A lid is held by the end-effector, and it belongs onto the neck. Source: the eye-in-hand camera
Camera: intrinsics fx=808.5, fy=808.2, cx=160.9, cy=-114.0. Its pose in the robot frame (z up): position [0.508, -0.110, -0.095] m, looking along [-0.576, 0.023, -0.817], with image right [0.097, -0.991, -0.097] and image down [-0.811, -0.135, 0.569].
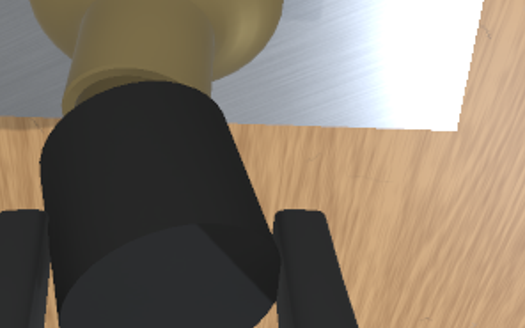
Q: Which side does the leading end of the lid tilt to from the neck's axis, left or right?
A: Left
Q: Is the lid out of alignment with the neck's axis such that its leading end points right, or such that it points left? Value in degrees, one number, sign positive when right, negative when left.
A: -18
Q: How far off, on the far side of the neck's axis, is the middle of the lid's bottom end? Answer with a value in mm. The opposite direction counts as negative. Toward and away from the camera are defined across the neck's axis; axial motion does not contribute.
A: -4
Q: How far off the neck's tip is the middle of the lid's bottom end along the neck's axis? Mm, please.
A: 9 mm
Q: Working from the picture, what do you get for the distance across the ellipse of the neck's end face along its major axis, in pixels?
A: 143 px
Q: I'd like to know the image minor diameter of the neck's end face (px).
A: 93 px
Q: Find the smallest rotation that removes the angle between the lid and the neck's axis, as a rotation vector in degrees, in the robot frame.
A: [-18, -7, 0]
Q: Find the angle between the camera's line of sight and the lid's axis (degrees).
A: 49 deg
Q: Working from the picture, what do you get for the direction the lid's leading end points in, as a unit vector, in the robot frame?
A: [-0.11, 0.31, -0.94]
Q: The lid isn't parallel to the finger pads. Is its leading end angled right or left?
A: Left
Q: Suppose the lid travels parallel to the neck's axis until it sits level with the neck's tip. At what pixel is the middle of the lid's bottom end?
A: (143, 103)
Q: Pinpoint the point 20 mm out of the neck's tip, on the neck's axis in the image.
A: (117, 229)
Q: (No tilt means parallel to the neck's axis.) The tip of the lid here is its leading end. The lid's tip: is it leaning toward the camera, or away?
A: away
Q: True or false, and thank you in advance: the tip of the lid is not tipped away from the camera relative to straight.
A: False
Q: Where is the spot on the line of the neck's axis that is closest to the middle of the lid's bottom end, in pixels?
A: (127, 167)
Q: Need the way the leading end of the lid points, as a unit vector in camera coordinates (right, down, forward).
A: [-0.22, -0.49, 0.84]
